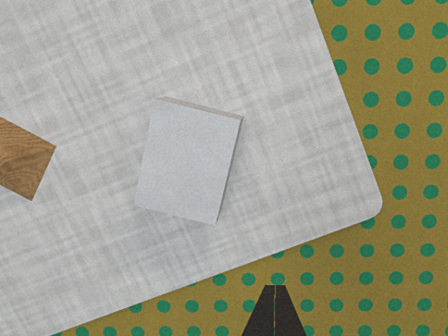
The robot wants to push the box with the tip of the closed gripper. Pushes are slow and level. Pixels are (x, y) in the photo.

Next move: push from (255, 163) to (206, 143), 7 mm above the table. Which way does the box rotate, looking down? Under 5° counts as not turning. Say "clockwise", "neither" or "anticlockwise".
anticlockwise
